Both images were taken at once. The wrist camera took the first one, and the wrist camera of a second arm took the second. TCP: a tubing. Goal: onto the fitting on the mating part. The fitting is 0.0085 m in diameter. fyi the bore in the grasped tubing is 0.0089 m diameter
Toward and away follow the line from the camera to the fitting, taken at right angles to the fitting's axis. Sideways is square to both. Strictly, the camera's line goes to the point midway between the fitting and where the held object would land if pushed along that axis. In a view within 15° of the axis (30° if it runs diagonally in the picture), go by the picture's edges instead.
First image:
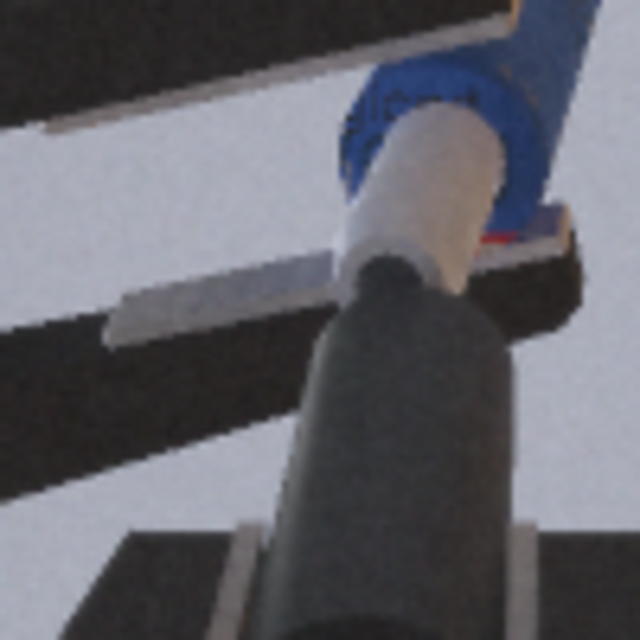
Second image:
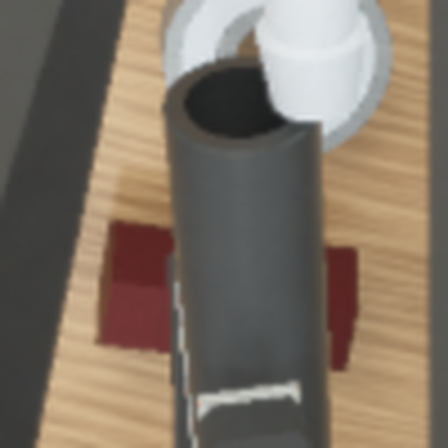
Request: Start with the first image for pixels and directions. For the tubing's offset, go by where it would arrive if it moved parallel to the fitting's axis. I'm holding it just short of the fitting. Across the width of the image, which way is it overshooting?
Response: To the right.
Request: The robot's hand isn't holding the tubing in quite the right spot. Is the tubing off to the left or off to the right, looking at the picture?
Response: It's off to the right.
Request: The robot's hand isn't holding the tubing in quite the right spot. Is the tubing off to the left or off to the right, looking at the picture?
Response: It's off to the right.
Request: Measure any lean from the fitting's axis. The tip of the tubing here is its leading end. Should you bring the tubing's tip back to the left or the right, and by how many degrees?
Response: The right, 4.2°
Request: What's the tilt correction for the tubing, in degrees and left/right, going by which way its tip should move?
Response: 4.2° right
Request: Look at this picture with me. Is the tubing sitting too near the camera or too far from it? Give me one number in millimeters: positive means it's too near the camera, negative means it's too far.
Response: -4.7 mm
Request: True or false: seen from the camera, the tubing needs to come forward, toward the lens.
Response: True
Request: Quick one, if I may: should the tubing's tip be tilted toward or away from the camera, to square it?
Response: Toward
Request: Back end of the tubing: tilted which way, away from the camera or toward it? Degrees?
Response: Toward the camera, 1.8°
